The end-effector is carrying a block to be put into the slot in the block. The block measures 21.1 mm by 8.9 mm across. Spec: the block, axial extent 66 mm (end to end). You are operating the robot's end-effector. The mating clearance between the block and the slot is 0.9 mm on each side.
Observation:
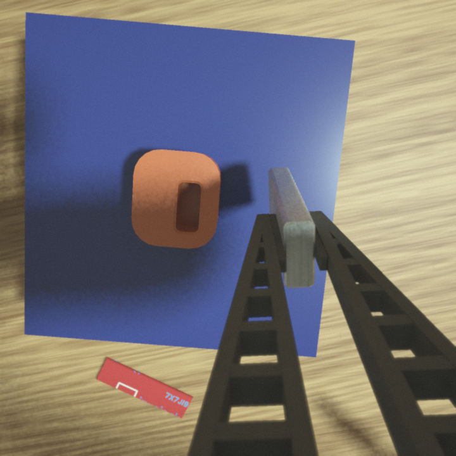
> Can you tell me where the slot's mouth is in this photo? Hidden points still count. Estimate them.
[188, 207]

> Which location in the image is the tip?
[279, 190]

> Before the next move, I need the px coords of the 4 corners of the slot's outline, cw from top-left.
[178, 181], [201, 183], [198, 233], [175, 231]

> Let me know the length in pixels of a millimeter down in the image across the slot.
2.2

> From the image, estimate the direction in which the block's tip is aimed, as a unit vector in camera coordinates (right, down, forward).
[0.02, -0.37, 0.93]

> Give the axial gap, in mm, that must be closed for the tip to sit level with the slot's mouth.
Can't tell exactly from nearly end-on: probably 0 to 18 mm. A side view would settle it.

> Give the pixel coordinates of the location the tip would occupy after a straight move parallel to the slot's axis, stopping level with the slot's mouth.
[276, 189]

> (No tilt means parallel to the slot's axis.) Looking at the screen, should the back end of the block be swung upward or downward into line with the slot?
upward

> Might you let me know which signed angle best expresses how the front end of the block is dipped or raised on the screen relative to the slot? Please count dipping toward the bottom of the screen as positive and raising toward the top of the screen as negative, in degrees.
-12°

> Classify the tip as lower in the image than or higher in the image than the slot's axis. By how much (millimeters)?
8.5 mm higher

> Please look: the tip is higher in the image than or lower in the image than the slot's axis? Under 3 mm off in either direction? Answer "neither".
higher

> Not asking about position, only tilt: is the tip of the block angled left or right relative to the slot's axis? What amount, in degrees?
1 deg right

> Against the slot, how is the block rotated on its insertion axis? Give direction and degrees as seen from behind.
Anticlockwise 8°

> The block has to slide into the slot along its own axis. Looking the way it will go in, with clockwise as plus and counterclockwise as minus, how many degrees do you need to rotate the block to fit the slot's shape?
+8°
